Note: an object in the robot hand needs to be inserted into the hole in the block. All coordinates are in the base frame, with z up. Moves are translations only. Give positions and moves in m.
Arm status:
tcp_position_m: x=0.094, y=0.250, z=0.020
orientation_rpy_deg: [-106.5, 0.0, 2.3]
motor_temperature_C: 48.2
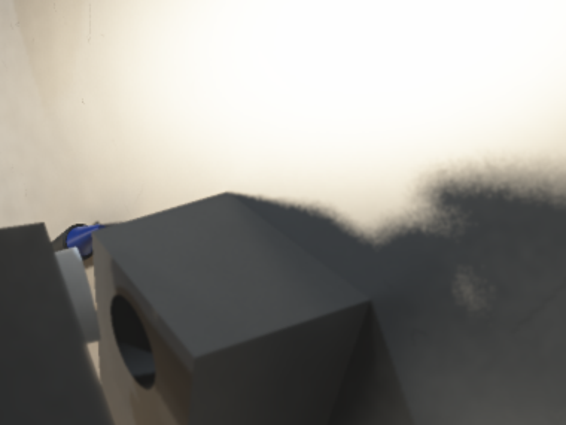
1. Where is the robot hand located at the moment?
x=0.094, y=0.250, z=0.020

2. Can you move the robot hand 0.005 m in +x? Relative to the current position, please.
x=0.005, y=0.000, z=0.000

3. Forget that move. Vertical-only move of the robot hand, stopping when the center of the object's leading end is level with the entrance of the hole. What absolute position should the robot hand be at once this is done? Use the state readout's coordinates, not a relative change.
x=0.094, y=0.250, z=0.013
